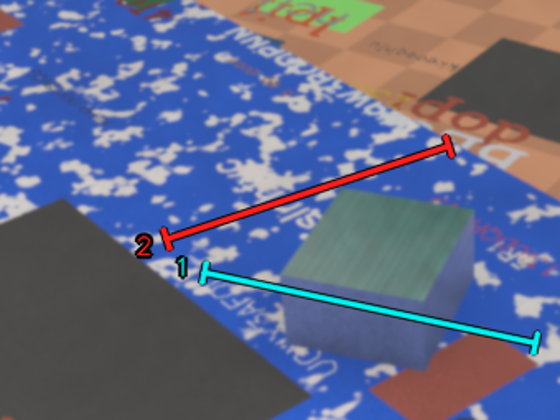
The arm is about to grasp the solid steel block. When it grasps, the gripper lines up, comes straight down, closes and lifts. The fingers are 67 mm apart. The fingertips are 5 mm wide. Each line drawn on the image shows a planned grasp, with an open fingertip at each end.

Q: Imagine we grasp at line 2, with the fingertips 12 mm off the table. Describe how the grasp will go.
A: The fingers miss it, and close on air.
